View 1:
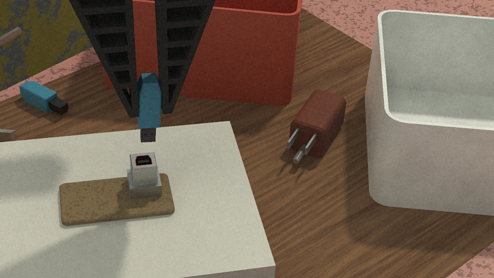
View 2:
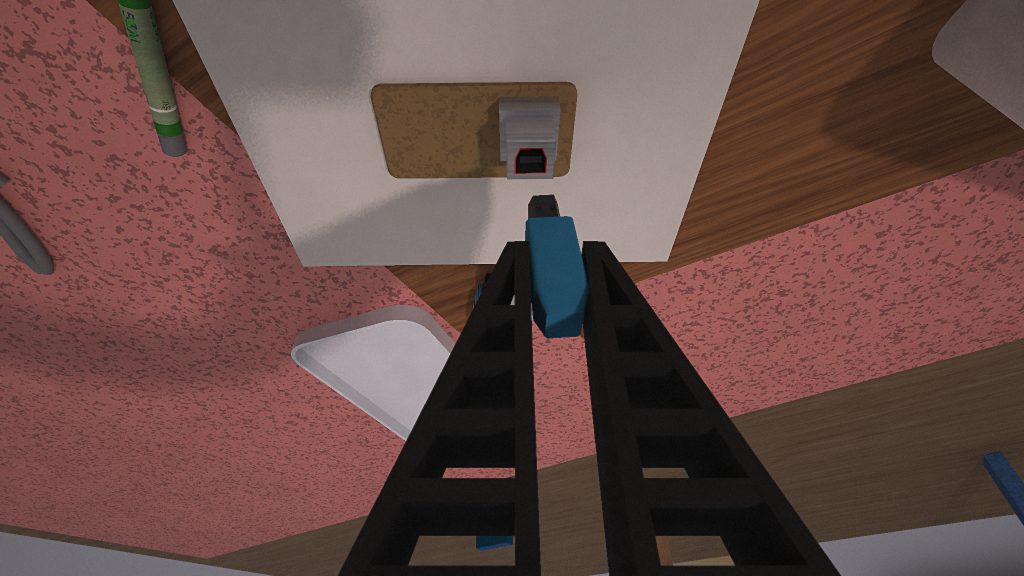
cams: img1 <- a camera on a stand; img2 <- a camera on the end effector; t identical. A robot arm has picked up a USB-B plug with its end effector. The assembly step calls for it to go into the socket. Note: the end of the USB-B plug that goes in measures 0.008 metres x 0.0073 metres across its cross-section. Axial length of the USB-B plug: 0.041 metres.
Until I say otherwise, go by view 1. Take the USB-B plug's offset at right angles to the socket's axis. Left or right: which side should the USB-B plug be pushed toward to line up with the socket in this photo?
left

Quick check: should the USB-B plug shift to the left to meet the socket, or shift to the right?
It should shift to the left.

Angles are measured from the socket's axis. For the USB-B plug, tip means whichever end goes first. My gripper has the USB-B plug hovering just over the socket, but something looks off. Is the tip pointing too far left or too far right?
Too far left.

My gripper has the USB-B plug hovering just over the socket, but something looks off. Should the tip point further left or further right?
Further right.

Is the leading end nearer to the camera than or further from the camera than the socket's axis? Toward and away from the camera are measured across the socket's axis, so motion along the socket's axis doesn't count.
nearer

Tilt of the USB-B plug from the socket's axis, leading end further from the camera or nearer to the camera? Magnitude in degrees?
0°
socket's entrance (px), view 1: [143, 160]
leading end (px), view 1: [147, 138]
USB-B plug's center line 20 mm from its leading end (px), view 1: [148, 109]
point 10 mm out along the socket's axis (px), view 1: [142, 146]
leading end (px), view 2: [542, 205]
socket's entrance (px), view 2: [530, 161]
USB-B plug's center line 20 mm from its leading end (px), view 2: [551, 257]
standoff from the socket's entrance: 17.5 mm
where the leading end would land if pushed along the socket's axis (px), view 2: [539, 167]
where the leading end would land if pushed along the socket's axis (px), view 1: [148, 162]

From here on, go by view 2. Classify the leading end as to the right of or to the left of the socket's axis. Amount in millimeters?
2.3 mm right

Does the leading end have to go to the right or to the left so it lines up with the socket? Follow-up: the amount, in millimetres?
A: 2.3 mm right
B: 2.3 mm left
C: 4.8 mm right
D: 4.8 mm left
B
